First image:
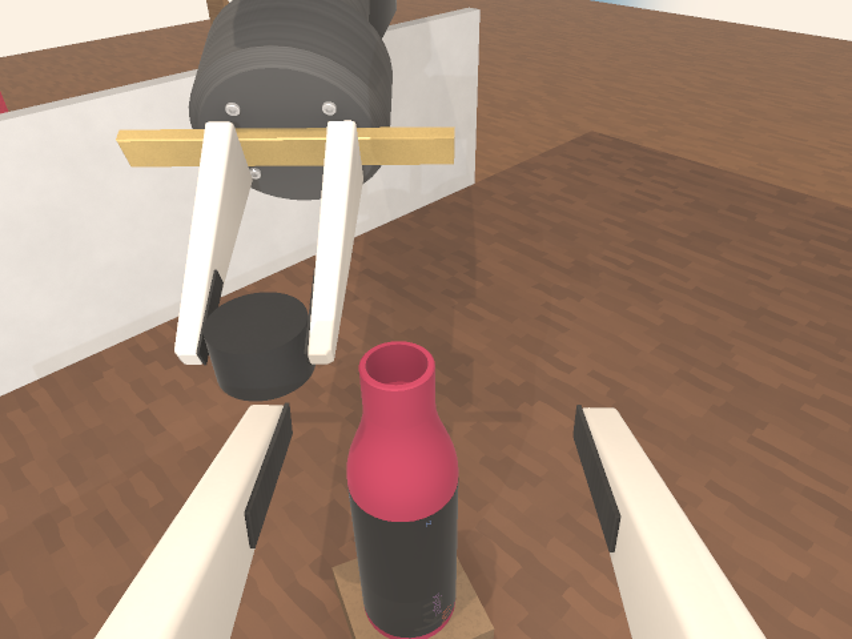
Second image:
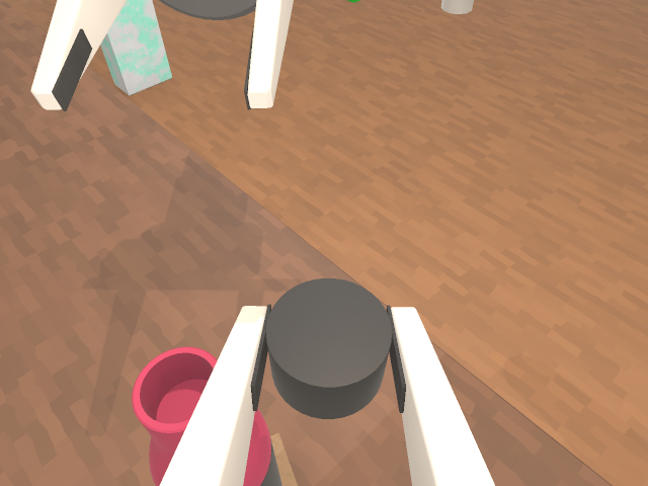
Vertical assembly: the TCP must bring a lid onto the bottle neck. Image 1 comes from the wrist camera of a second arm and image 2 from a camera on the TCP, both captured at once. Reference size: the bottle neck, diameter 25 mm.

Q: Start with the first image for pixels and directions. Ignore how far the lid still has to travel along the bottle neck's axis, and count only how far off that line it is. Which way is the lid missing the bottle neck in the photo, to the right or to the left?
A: It's missing it to the left.
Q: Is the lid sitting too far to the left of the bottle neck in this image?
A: Yes
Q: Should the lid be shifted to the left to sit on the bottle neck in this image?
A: No
